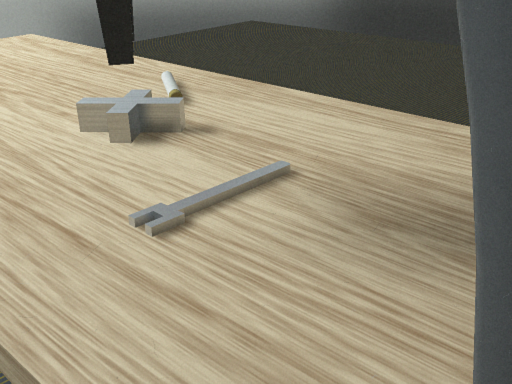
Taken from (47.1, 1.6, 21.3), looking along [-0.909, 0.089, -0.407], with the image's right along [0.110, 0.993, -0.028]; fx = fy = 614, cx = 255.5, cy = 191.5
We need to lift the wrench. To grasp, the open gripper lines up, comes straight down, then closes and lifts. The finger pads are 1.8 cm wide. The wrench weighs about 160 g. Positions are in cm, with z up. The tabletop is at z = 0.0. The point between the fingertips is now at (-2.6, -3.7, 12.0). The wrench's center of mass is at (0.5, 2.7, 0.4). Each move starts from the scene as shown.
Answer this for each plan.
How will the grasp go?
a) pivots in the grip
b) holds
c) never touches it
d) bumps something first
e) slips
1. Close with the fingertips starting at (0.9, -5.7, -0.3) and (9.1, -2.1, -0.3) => d
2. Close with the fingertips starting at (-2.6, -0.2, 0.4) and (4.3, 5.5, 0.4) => b
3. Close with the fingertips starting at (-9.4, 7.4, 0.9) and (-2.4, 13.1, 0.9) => c
